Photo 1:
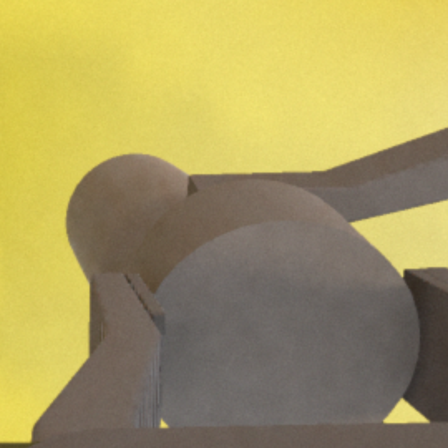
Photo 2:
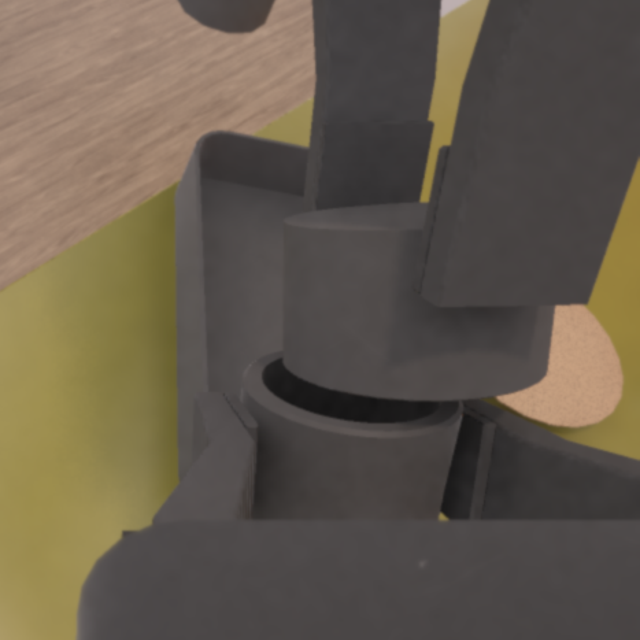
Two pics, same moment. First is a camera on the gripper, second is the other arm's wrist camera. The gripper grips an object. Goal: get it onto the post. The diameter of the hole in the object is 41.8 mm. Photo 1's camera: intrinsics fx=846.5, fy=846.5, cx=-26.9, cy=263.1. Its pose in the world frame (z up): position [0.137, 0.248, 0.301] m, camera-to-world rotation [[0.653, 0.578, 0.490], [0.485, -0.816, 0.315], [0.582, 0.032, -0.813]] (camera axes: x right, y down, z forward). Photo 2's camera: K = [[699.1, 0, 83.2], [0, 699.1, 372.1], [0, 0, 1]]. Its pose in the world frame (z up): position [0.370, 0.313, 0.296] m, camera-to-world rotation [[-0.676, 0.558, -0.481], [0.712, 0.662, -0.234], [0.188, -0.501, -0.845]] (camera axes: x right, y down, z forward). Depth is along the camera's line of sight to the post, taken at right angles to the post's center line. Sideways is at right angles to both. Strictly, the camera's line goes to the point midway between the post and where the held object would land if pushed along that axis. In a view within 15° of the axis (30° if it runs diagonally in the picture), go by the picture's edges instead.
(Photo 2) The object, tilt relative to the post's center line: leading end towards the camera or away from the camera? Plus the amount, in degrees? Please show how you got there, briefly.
If it were straight, the object would be seen about 69° from end-on
It's seen about 73° from end-on
Its tail end leans 73 - 69 = 4° away from the camera, so its leading end points towards the camera
Answer: 4° towards

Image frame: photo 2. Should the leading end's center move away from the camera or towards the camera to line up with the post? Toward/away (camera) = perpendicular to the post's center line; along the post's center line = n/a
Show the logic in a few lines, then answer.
Photo 2: leading end at [405, 361], post at [348, 383]
Photo 1: leading end at [243, 290], post at [232, 331]
Let g be the gap along the axis, d the offset away from photo 2's camera, and s the offset to the right in photo 2
s ≈ 9.5 mm
In photo 2 it looks 6.1 mm out along the axis: 0.92 g + 0.39 d - 0.01 s = 6.1
In photo 1 it looks -4.9 mm out along the axis: 0.44 g - 0.83 d - 0.33 s = -4.9
Solving: g = 4.8 mm, d = 4.7 mm
Answer: Towards

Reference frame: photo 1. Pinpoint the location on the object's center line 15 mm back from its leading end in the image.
[259, 320]

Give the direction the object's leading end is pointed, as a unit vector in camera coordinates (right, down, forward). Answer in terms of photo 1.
[0.10, -0.33, 0.94]

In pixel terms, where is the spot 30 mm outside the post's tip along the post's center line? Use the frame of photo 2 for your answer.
[373, 233]

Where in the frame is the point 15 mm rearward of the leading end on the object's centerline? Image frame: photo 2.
[410, 285]

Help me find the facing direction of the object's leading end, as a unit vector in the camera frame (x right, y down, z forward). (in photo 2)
[0.08, 0.95, 0.29]

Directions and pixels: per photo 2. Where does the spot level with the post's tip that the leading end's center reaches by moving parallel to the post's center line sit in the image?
[401, 383]

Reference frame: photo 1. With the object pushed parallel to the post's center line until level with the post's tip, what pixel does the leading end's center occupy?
[236, 284]

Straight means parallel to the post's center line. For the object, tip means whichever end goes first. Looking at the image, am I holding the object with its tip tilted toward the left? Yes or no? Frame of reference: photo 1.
No

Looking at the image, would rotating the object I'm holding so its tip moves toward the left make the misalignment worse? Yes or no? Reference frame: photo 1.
No
